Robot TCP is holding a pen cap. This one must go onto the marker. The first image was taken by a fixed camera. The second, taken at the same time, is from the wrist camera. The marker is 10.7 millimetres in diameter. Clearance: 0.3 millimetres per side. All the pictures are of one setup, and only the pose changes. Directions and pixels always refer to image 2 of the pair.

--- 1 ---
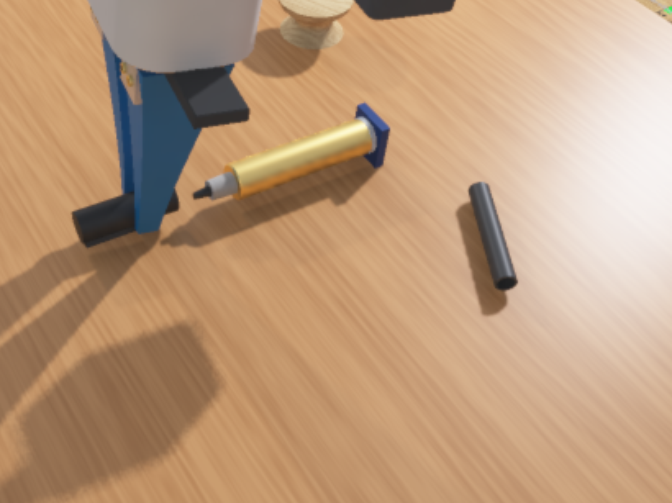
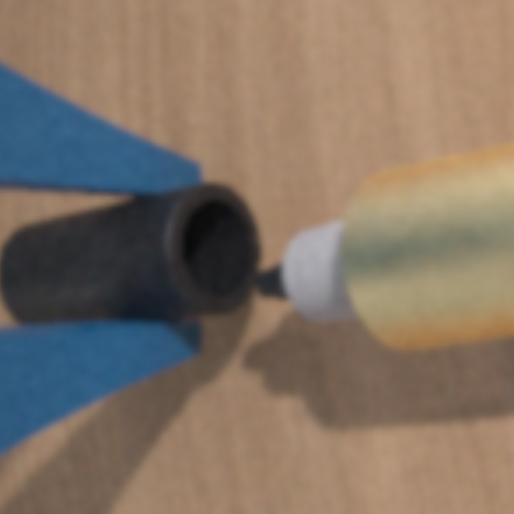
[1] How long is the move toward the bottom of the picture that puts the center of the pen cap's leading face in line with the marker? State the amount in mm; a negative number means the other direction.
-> 5.0
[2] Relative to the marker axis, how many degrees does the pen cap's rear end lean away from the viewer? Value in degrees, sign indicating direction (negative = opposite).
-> 3
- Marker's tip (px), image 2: [265, 284]
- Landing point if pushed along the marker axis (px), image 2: [261, 238]
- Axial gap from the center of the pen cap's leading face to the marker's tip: 8.0 mm

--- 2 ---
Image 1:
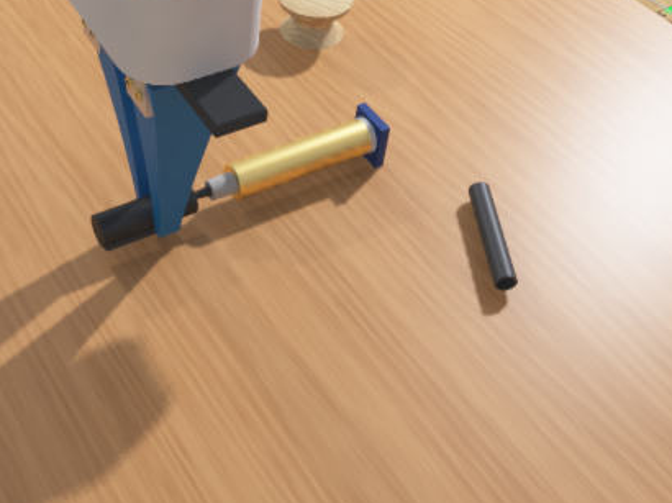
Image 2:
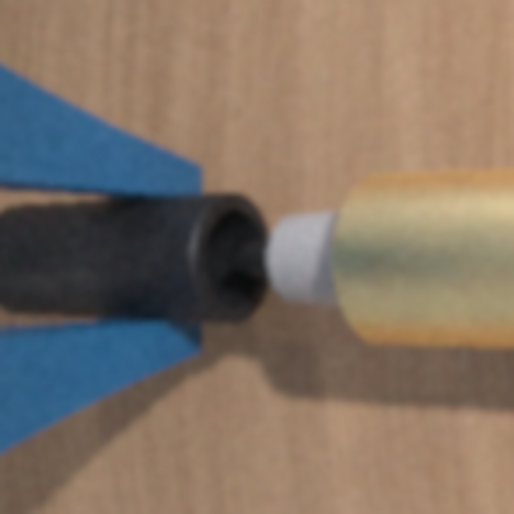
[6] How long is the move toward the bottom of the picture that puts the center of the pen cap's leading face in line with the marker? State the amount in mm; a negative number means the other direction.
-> 0.1
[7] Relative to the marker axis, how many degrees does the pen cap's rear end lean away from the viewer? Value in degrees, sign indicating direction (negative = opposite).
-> 0
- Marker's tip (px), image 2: [244, 258]
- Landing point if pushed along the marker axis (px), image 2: [244, 258]
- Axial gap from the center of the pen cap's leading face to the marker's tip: 1.4 mm

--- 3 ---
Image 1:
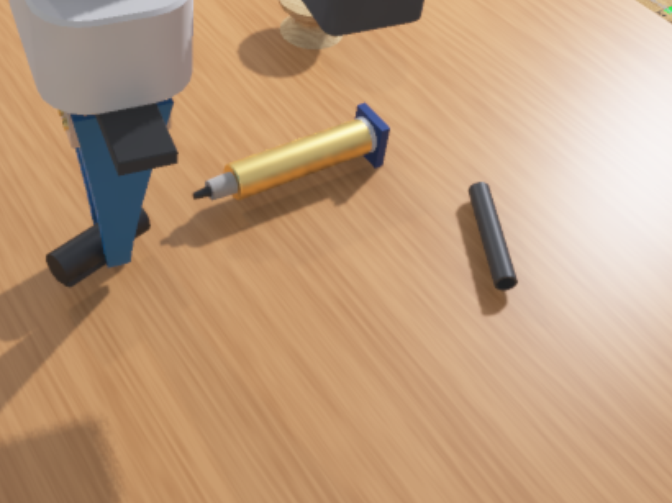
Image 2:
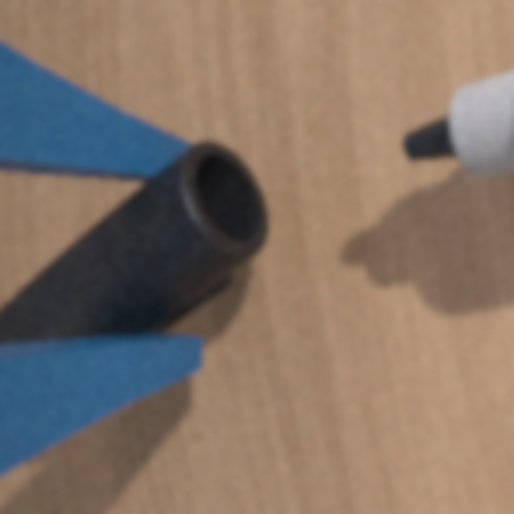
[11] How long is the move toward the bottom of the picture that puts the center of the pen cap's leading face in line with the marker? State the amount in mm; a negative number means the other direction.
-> -0.2
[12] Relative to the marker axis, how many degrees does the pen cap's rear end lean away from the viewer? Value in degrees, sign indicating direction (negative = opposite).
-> -3
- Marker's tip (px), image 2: [410, 147]
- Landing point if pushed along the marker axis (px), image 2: [409, 148]
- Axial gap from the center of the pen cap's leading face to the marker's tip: 27.3 mm

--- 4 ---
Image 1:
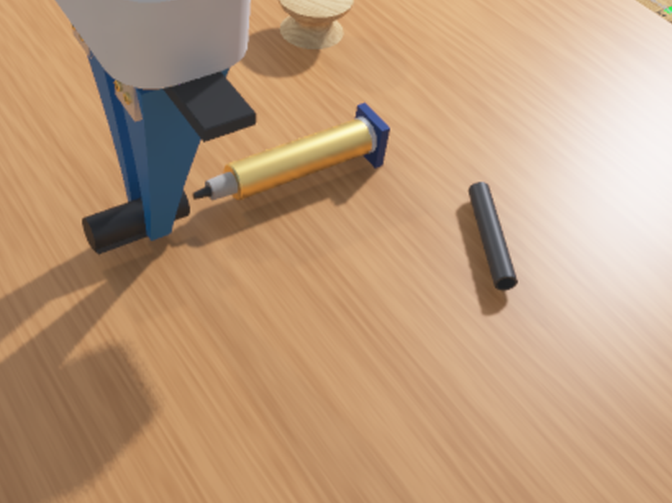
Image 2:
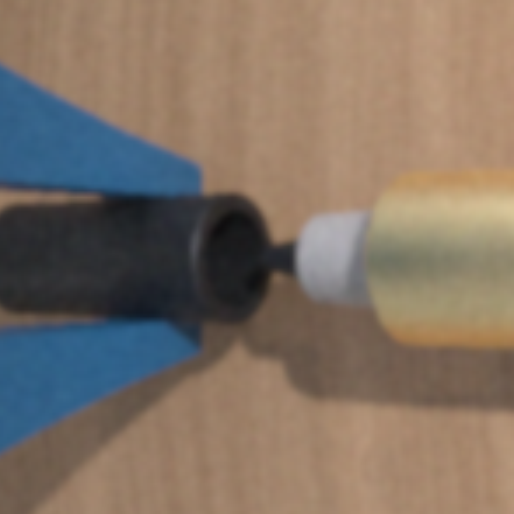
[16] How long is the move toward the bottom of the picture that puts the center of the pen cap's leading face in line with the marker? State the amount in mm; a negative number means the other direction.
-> 0.0
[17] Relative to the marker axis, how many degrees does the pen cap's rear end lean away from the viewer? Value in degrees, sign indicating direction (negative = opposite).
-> 0
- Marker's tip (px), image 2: [270, 258]
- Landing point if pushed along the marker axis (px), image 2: [270, 258]
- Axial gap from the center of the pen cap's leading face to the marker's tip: 5.6 mm

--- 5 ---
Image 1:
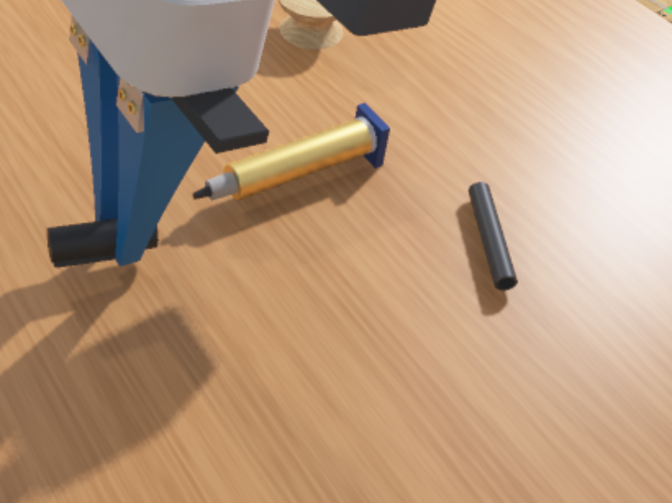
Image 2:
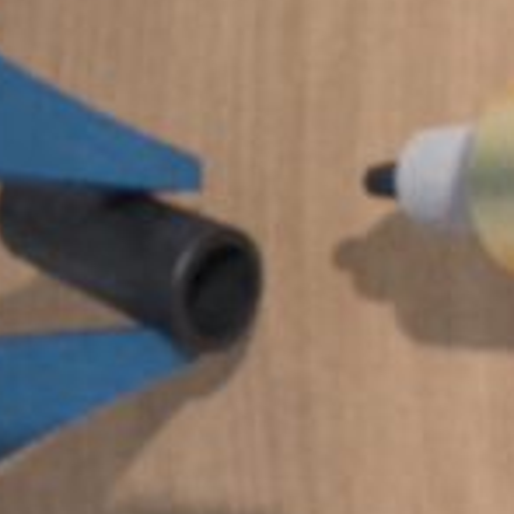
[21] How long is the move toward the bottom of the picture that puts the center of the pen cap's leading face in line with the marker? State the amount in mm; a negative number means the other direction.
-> -11.9
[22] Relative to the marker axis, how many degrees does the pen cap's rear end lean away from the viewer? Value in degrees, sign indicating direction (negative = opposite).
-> -4
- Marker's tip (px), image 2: [373, 181]
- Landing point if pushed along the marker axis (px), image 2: [365, 300]
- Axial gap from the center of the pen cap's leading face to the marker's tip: 25.5 mm
